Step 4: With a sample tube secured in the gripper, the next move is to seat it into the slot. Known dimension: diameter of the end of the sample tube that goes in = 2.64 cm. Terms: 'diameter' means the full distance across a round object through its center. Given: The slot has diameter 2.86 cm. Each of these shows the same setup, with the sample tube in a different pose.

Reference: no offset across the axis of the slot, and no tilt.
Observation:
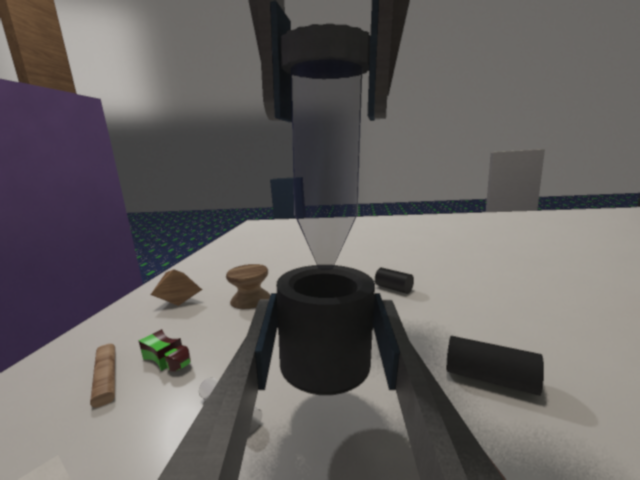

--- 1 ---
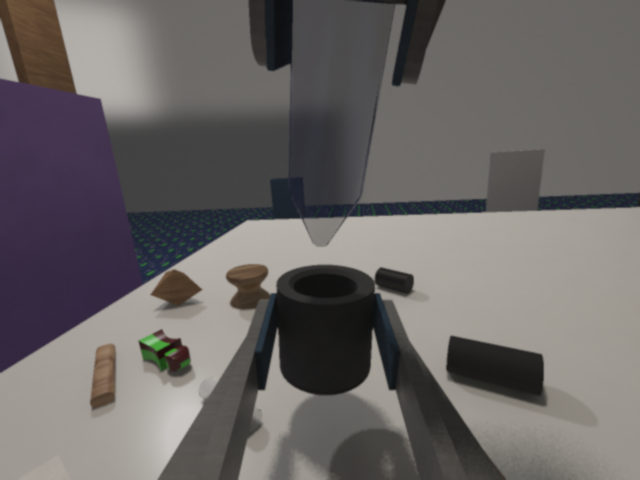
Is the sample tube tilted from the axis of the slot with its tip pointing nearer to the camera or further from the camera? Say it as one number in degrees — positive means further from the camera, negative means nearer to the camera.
21

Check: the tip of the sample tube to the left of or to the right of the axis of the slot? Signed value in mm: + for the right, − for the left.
-2

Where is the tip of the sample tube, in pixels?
(320, 242)

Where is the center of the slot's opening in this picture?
(325, 281)

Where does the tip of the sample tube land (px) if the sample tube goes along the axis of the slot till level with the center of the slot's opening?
(320, 288)

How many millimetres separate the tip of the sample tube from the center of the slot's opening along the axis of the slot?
20 mm

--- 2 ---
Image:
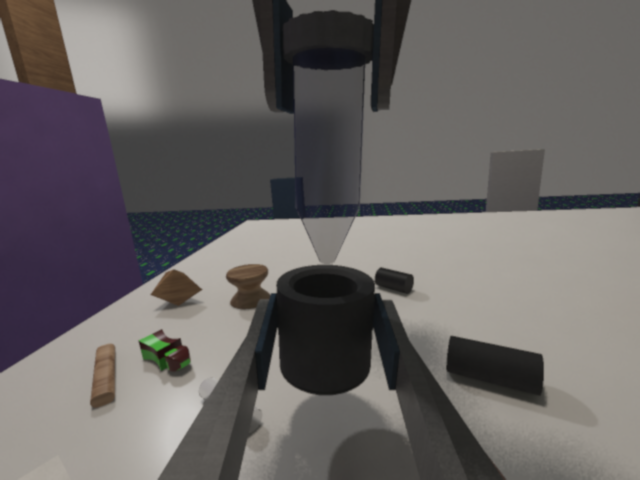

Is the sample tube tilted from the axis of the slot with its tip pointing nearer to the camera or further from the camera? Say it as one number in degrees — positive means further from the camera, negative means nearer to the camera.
0

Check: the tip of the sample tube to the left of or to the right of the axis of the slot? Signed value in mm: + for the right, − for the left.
1

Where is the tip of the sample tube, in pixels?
(327, 261)

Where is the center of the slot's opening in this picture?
(325, 281)

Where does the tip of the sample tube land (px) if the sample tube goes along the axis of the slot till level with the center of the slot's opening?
(326, 282)

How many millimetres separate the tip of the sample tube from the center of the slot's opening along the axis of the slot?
10 mm

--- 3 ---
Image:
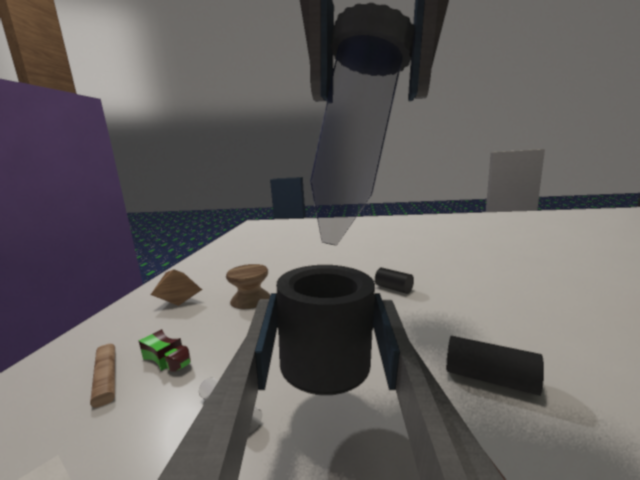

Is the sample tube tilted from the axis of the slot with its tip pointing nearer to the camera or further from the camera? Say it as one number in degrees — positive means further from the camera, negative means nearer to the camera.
-13

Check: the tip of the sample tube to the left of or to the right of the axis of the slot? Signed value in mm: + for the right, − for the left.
1

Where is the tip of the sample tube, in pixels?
(329, 243)

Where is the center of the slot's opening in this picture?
(325, 281)

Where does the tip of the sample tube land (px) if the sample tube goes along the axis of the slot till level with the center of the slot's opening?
(328, 284)

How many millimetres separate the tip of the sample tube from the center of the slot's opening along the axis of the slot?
18 mm

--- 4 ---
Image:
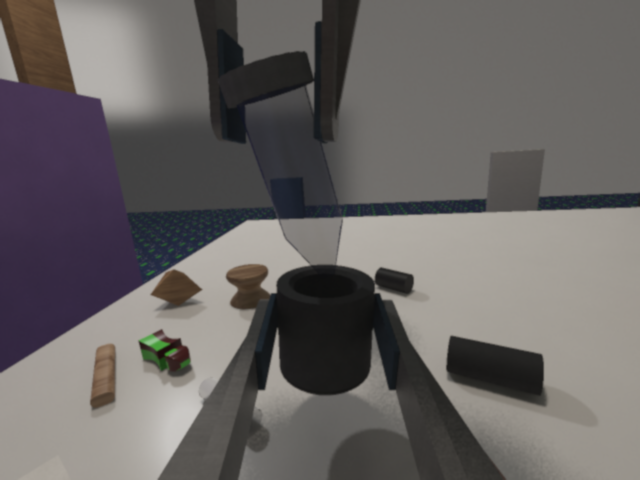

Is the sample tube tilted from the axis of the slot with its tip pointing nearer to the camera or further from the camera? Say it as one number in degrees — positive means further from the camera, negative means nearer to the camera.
8

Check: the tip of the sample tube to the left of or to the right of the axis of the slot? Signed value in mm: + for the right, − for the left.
1

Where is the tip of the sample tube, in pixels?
(328, 273)

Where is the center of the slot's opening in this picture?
(325, 281)

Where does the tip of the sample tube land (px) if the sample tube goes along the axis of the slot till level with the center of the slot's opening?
(328, 276)

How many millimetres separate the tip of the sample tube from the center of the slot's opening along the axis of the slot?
1 mm

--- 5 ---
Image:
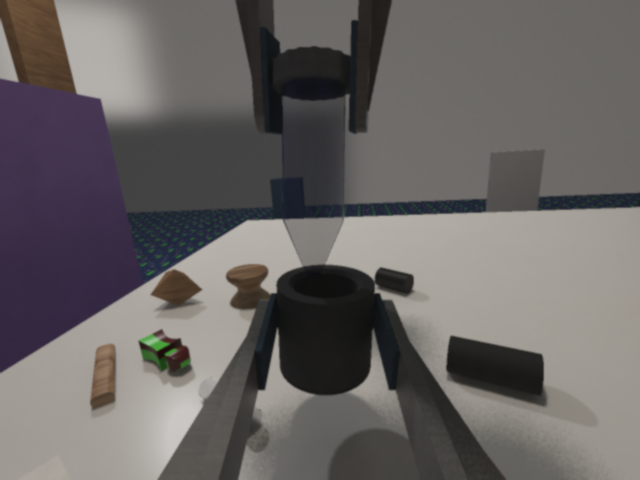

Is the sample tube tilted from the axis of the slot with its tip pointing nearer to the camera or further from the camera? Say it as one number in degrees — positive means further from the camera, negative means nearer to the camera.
-8

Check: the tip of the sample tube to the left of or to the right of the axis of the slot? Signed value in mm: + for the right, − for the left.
-5

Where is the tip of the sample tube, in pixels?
(313, 273)

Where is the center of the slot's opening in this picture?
(325, 281)

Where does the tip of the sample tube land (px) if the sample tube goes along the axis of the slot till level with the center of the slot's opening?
(313, 279)

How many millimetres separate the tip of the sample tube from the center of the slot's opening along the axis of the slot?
3 mm

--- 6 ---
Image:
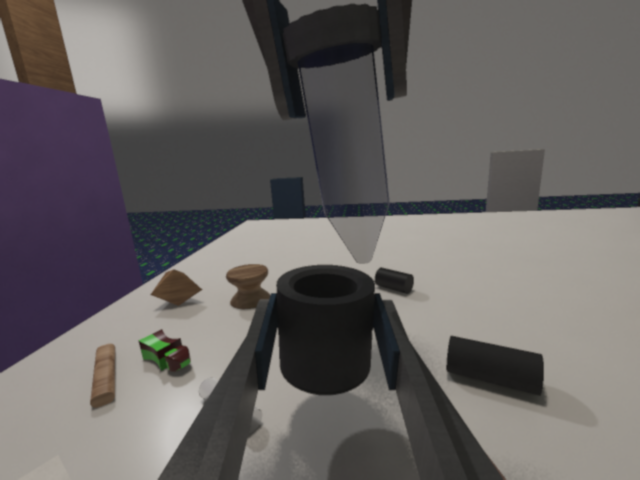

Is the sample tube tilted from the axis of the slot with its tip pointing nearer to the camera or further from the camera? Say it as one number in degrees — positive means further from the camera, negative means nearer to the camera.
4

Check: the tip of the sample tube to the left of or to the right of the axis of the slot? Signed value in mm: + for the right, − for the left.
16

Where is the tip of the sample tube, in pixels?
(363, 260)

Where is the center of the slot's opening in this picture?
(325, 281)

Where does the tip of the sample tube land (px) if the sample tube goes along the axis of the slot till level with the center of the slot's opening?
(362, 284)

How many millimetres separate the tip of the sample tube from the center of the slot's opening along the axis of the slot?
11 mm

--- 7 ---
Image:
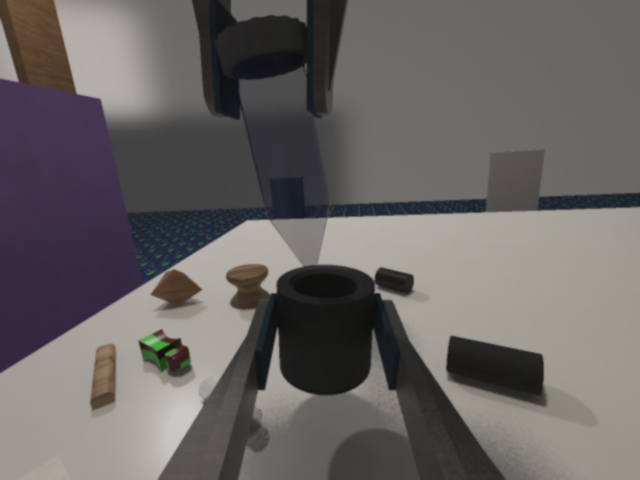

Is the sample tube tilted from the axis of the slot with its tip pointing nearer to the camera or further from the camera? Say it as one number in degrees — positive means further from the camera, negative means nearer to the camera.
-1

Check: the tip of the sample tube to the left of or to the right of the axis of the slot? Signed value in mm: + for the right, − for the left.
-7

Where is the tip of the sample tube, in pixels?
(310, 264)

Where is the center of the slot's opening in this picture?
(325, 281)

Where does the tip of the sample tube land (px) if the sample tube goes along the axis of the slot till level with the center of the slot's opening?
(310, 284)

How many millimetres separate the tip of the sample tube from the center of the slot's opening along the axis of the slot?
9 mm
